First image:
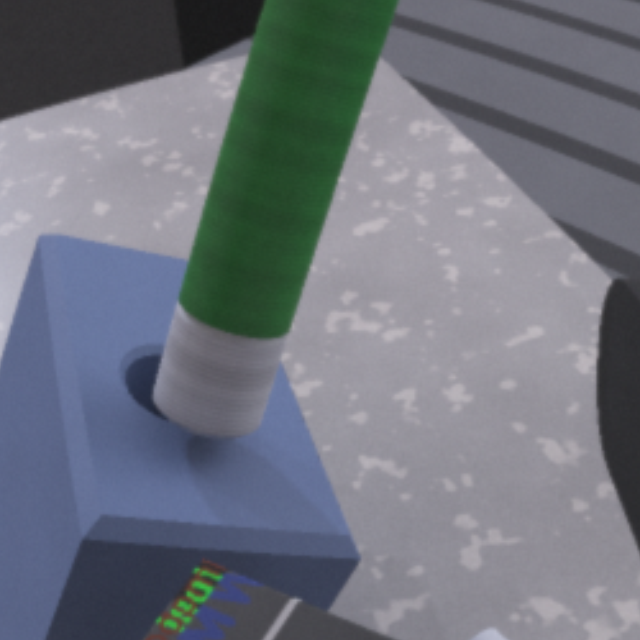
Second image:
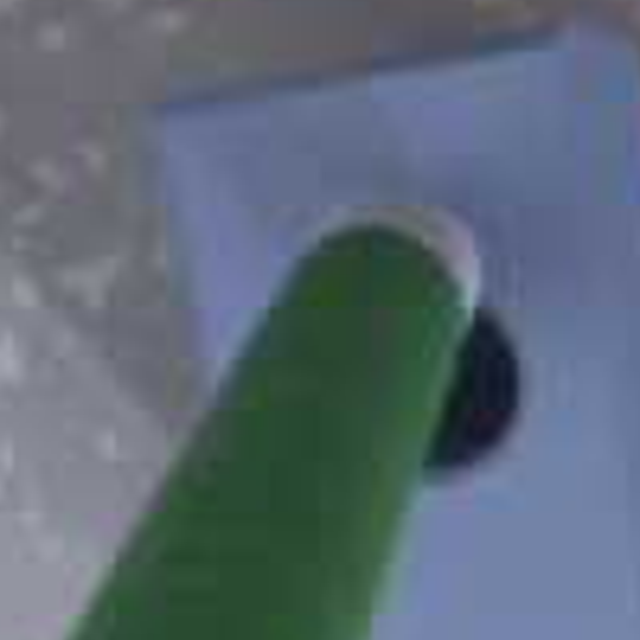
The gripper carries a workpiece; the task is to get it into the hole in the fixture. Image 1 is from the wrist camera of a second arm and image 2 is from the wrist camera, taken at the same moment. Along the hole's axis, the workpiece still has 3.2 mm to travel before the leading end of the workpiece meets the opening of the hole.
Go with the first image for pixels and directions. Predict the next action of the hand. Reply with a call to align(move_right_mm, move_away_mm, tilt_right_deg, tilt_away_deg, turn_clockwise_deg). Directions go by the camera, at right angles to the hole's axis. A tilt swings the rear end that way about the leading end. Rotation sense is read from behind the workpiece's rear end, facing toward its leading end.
align(-4.3, 8.0, 8, -9, 0)
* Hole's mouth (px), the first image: (179, 384)
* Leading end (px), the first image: (205, 414)
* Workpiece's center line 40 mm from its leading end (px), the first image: (304, 87)
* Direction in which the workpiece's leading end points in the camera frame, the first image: [-0.32, 0.88, 0.36]
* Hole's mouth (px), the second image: (426, 383)
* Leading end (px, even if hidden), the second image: (393, 270)
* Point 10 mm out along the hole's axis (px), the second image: (401, 395)
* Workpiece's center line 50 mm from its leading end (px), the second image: (297, 477)
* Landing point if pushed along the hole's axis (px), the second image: (401, 268)
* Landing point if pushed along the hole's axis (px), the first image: (196, 434)
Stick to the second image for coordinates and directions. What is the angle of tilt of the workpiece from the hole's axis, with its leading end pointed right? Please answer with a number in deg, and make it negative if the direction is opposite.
-5
